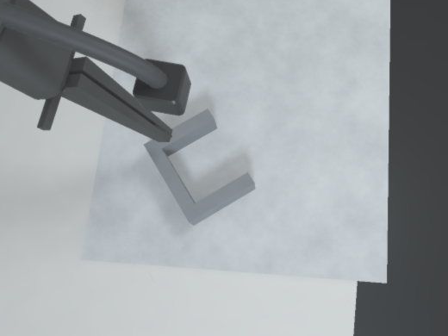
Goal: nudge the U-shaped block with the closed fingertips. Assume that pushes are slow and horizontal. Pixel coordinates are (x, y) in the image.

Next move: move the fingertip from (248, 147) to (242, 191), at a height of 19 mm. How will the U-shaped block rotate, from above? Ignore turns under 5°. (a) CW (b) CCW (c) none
a
